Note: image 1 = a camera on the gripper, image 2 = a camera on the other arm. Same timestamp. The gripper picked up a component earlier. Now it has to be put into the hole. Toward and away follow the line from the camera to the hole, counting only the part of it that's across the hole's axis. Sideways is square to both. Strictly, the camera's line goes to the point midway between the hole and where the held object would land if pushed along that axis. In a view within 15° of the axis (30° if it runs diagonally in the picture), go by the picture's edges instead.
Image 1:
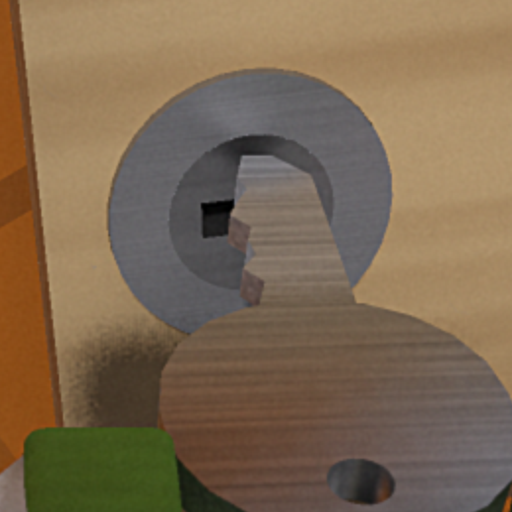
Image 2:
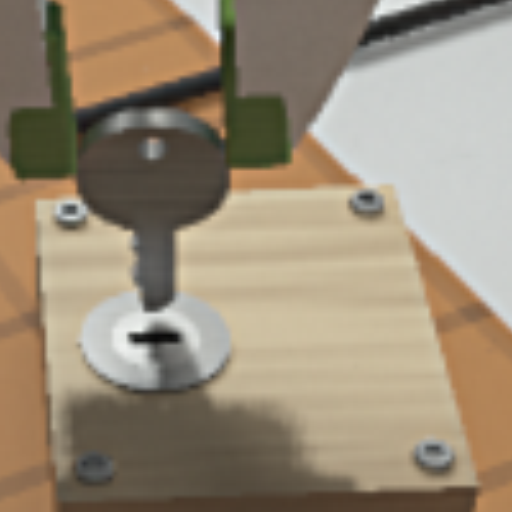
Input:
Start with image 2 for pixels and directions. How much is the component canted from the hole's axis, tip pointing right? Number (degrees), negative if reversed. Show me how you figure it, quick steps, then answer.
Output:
Tip at (152, 305)
30 mm back along its center line: (152, 172)
If it were straight, that would be at (157, 150)
The difference has a component of 3.6 px left
At about 6.99 px/mm, that's 3.6 / 6.99 = 0.5 mm
Its back end leans asin(0.5 / 30) = 1° that way, so its tip points right
So: 1

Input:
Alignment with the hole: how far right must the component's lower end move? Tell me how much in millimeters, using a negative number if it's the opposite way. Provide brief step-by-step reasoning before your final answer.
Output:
Tip at (152, 305), hole at (155, 338)
Gap along the axis ≈ 2.3 mm
Pushed straight in, it lands at (151, 317)
Its miss has a component of 4.3 px left
Scale that way ≈ 6.54 px/mm
Offset = 4.3 / 6.54 = 0.7 mm
So: 0.7

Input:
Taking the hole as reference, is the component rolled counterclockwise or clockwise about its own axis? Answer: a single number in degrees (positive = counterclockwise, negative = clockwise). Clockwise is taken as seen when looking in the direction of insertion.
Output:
-5

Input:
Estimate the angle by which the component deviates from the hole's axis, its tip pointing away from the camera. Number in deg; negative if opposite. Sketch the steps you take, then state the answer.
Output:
Tip at (152, 305)
30 mm back along its center line: (152, 172)
If it were straight, that would be at (157, 150)
The difference has a component of 20.7 px closer to the camera
At about 4.24 px/mm, that's 20.7 / 4.24 = 4.9 mm
Its back end leans asin(4.9 / 30) = 9° that way, so its tip points farther from the camera
So: 9

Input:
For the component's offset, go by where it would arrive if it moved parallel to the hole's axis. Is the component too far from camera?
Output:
Yes

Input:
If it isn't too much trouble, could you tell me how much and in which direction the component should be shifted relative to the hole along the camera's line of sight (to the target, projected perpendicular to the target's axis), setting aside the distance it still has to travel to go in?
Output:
4.8 mm toward the camera
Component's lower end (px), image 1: (254, 169)
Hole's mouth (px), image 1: (251, 214)
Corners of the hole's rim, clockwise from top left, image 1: (201, 203), (300, 190), (300, 225), (202, 238)
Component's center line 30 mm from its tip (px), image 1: (333, 426)
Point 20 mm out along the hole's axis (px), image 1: (308, 333)
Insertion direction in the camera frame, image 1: [-0.09, -0.58, 0.81]
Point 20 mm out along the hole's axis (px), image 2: (158, 236)
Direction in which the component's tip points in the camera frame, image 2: [0.07, 0.63, 0.77]
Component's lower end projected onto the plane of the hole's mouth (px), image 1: (248, 157)
